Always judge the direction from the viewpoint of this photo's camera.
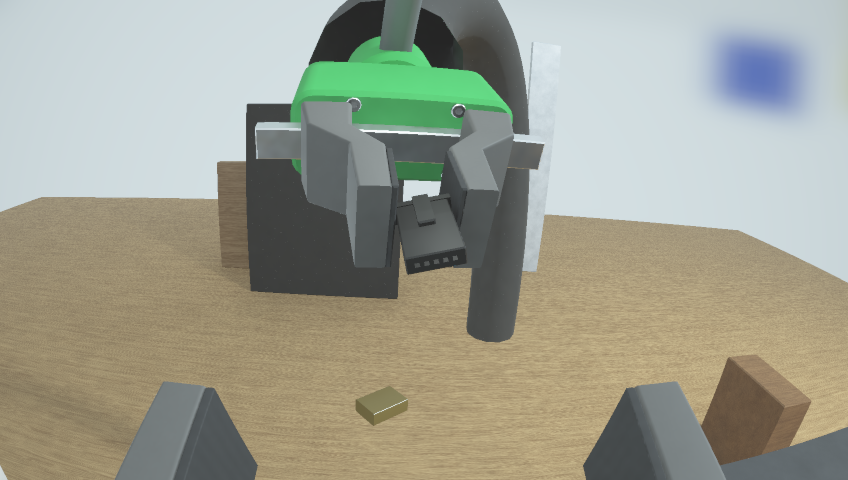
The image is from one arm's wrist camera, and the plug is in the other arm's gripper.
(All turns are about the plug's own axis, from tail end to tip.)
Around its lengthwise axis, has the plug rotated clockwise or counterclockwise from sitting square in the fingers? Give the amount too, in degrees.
Counterclockwise, 14.0°
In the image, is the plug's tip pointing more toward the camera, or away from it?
Toward
